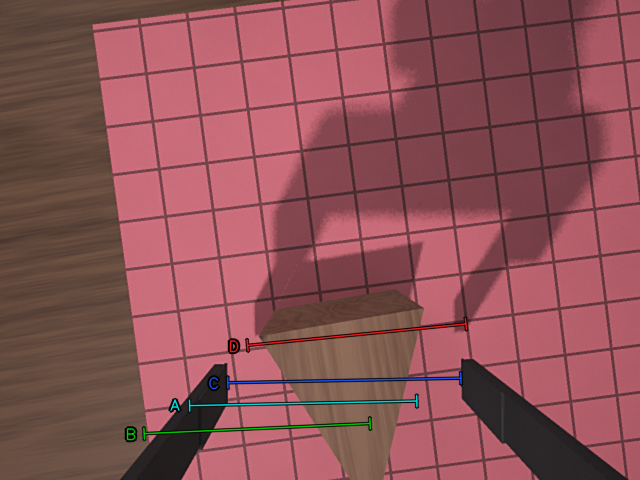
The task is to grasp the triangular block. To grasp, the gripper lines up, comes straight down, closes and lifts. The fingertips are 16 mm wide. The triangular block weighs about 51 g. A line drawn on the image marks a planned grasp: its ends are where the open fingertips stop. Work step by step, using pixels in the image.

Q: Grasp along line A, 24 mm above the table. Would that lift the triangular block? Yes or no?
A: Open fingertips: [189, 405] and [416, 401]
Way in: clear.
The fingers overlap it by 13 mm from their tips.
Width at the pads: 34 mm
Once gripped, the pads press on it about 25° from head-on.
Weight: about 51 g
Center of mass: [347, 364], 13 mm horizontally from the middle of where it's gripped
The pads can hold that.
Answer: Yes
